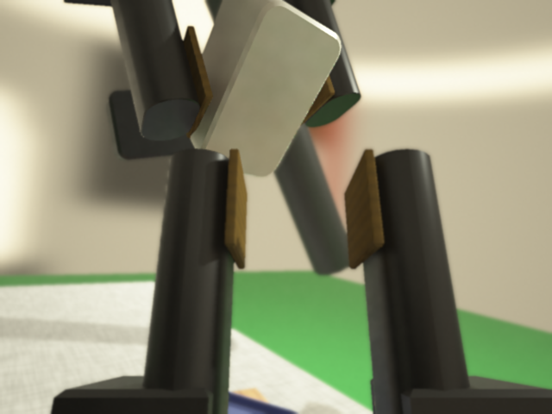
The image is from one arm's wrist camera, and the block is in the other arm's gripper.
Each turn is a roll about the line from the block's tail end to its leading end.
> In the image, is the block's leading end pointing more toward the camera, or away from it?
toward
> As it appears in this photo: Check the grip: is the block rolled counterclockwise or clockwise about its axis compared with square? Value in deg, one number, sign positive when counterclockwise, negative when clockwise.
-20
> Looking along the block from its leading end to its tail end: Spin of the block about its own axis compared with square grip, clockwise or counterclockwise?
clockwise
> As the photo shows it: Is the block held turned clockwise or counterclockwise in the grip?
clockwise
